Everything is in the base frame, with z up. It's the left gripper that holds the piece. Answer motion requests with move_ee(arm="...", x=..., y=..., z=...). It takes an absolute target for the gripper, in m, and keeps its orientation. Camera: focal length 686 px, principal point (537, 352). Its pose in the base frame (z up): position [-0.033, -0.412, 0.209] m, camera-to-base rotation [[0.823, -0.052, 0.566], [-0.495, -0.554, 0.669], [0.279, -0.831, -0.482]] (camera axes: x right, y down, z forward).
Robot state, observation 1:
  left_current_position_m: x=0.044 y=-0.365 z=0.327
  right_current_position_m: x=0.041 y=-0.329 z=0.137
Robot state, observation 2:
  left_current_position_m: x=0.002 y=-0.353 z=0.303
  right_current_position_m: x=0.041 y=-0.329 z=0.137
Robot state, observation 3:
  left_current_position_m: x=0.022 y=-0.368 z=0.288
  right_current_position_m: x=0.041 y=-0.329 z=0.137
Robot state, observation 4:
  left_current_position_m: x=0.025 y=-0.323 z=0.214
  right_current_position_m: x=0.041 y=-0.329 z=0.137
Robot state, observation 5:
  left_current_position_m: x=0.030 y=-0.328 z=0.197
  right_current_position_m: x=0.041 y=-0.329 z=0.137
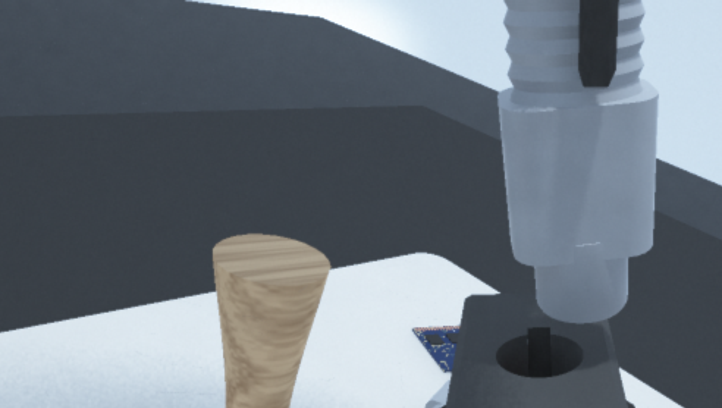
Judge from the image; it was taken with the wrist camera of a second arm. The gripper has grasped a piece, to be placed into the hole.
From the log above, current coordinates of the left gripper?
x=0.030 y=-0.328 z=0.197
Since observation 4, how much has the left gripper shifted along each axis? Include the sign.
x=0.005 y=-0.005 z=-0.017
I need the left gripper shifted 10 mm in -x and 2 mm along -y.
move_ee(arm="left", x=0.020, y=-0.330, z=0.197)
